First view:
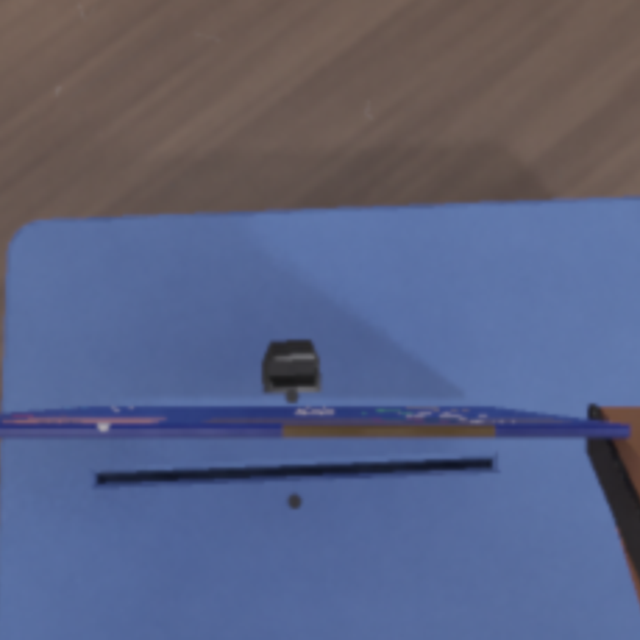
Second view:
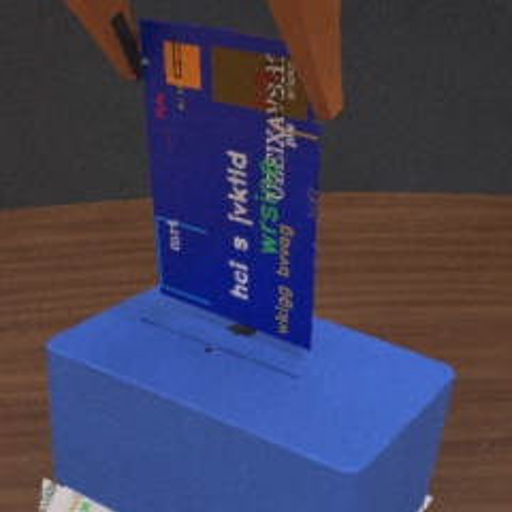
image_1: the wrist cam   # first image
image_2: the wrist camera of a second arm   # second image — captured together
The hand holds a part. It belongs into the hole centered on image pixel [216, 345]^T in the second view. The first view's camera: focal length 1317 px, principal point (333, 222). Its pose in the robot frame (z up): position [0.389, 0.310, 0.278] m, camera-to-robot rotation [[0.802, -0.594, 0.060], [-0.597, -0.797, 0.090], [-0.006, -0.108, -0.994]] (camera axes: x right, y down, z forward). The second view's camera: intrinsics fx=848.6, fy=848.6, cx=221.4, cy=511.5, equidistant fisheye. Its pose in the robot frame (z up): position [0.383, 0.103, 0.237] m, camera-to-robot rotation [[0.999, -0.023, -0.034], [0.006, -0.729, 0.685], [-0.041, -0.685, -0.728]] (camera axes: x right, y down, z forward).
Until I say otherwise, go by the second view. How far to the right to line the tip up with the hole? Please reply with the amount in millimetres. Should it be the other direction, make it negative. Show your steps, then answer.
Tip at (231, 319), hole at (216, 345)
Gap along the axis ≈ 5.3 mm
Pushed straight in, it lands at (230, 336)
Its miss has a component of 13.2 px to the right
Scale that way ≈ 3.44 px/mm
Offset = 13.2 / 3.44 = 3.8 mm
So: -3.8

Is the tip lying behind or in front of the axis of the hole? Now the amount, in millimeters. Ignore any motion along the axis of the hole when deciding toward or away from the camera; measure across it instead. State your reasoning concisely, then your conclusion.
Tip at (231, 319), hole at (216, 345)
Gap along the axis ≈ 5.3 mm
Pushed straight in, it lands at (230, 336)
Its miss has a component of 10.2 px away from the viewer
Scale that way ≈ 1.55 px/mm
Offset = 10.2 / 1.55 = 6.6 mm
So: behind, 6.6 mm

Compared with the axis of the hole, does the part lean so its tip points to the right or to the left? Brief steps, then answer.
Tip at (231, 319)
50 mm back along its center line: (227, 161)
If it were straight, that would be at (243, 154)
The difference has a component of 15.3 px to the left
At about 3.82 px/mm, that's 15.3 / 3.82 = 4.0 mm
Its rear end leans asin(4.0 / 50) = 5° that way, so its tip points to the right
So: right

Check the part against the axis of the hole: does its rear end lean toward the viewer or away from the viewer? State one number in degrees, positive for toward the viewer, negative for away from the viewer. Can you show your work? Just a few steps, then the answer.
If it were straight, the part would be seen about 64° from end-on
It's seen about 57° from end-on
Its rear end leans 64 - 57 = 7° toward the viewer, so its tip points away from the viewer
So: +7
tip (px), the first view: (288, 409)
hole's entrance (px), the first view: (294, 470)
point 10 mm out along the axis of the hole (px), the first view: (290, 462)
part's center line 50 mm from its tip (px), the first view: (270, 418)
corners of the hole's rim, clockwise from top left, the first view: (100, 471), (486, 456), (487, 468), (100, 483)
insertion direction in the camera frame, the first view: [0.01, 0.28, 0.96]
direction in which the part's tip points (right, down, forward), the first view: [0.00, 0.12, 0.99]
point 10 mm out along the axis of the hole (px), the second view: (218, 314)
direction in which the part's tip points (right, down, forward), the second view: [0.03, 0.69, 0.72]
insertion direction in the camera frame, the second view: [-0.06, 0.78, 0.62]
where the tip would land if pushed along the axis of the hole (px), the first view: (290, 414)
